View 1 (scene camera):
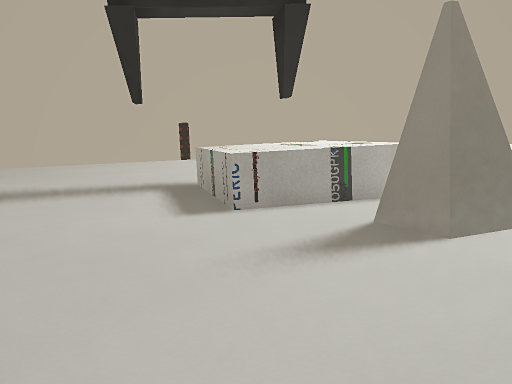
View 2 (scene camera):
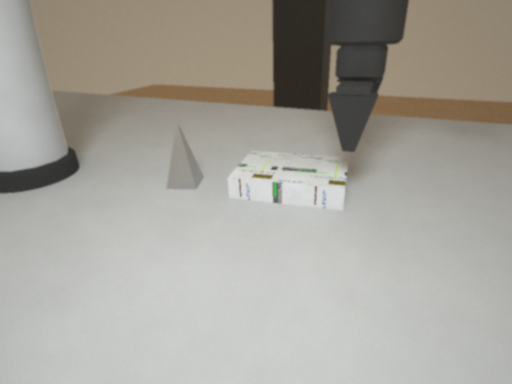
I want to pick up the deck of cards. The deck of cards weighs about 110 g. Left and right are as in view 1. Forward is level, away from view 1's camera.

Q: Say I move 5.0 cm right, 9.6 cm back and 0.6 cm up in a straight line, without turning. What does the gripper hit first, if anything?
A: Nothing
